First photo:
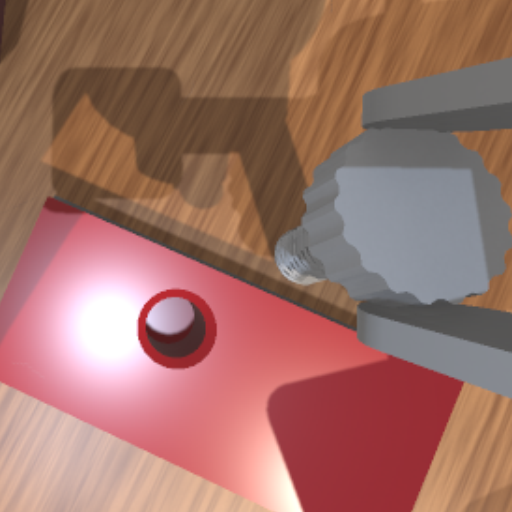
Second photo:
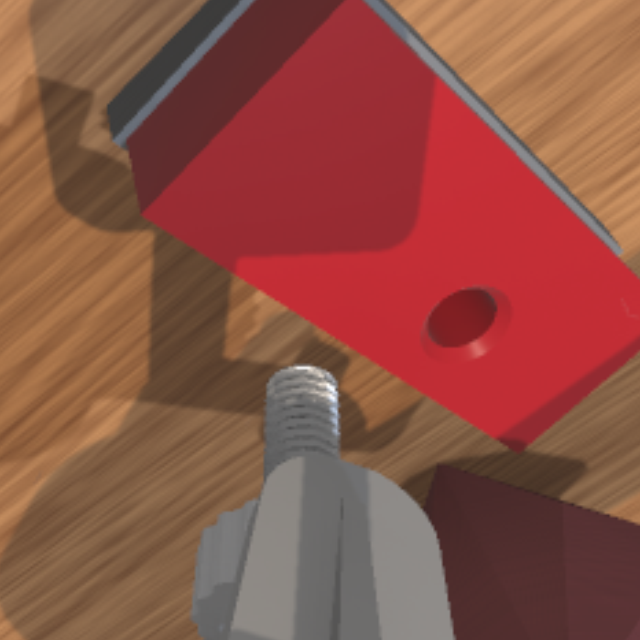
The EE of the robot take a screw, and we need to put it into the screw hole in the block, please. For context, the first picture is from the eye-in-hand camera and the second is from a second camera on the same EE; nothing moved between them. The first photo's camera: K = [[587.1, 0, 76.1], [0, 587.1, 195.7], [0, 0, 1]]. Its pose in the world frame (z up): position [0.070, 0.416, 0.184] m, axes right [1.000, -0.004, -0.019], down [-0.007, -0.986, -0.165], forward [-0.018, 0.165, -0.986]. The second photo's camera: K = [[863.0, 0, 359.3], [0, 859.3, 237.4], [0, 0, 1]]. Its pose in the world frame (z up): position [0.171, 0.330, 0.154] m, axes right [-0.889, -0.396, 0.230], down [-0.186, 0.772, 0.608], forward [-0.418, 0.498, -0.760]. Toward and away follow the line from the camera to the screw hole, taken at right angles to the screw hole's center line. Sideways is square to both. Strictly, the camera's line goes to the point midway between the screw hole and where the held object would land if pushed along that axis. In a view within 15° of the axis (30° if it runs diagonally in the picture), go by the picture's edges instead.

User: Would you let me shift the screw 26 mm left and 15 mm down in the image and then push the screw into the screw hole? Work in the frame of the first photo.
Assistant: No. Swing the screw's back end 10° left and 12° down in the image, pivoting on its tip. Then make that move, and slide it straight in.
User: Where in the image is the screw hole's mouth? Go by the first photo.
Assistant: (176, 328)
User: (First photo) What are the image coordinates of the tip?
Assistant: (299, 257)
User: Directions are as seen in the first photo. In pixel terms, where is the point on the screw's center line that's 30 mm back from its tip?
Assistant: (388, 222)
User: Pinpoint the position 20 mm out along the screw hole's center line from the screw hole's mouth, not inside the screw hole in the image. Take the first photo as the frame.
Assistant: (188, 345)
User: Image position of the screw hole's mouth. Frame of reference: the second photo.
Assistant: (466, 325)
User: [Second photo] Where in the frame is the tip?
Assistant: (302, 386)
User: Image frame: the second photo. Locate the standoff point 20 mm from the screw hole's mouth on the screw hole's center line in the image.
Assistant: (518, 406)
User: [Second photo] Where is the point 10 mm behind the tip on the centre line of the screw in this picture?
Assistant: (302, 436)
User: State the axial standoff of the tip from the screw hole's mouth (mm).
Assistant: 2 mm
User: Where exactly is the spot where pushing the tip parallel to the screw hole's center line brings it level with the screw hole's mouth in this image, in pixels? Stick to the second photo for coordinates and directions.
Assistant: (299, 378)
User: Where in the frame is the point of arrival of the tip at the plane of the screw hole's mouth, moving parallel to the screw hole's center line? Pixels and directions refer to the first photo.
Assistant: (296, 257)
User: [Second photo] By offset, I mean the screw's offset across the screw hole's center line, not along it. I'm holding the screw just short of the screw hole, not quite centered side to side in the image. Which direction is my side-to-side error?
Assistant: Leftward.
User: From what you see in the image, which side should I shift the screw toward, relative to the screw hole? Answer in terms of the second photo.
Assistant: The right
